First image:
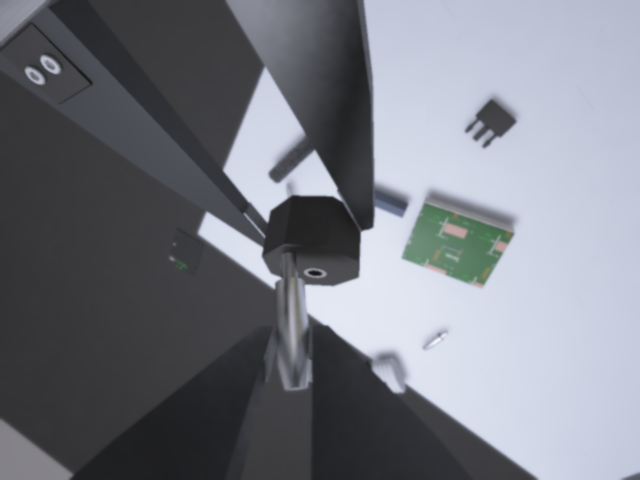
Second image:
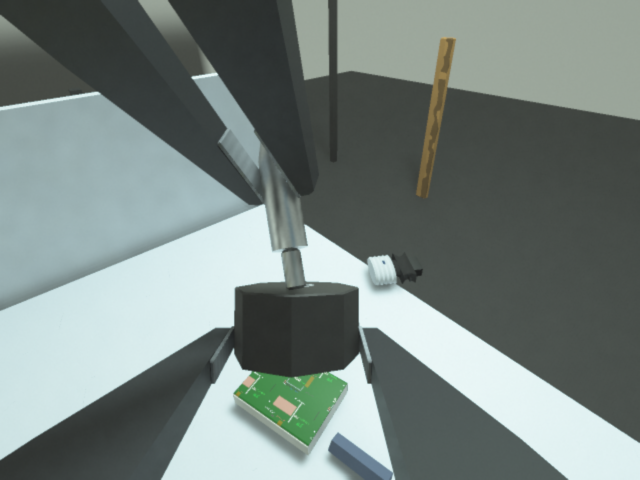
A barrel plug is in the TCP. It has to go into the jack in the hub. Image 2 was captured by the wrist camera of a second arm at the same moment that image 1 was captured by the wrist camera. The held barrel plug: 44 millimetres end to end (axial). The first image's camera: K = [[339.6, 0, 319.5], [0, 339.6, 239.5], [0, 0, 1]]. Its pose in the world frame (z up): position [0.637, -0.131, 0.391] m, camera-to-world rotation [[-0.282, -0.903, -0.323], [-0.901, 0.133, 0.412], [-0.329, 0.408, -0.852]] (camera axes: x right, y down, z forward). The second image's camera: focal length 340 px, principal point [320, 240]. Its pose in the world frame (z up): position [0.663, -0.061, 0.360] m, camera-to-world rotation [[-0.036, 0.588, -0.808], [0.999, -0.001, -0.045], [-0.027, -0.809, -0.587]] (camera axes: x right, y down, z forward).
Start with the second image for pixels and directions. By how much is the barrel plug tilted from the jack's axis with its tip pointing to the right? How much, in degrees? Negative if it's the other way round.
9

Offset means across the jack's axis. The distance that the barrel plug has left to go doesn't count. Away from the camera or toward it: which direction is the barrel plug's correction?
Away from the camera.

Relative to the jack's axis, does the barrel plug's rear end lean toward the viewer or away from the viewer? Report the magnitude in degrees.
Away, 5°

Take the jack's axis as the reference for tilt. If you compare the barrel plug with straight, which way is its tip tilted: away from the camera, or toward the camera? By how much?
Toward the camera, 5 degrees

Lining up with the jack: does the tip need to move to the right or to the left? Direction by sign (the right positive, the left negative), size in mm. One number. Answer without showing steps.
1.2

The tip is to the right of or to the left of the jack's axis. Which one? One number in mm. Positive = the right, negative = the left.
-1.2
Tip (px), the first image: [288, 254]
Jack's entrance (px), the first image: [315, 273]
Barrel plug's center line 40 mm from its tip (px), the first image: [295, 375]
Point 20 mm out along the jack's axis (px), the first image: [309, 323]
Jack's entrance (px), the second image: [300, 285]
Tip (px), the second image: [296, 289]
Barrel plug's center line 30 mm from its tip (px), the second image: [279, 182]
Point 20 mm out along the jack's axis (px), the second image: [300, 224]
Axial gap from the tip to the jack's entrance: 1.1 mm
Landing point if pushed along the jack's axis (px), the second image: [296, 293]
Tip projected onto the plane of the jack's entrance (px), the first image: [288, 251]

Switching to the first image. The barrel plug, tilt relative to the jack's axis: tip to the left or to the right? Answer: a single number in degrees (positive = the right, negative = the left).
-11

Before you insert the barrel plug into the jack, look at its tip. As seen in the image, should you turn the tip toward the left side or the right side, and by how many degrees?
The right side, 11 degrees
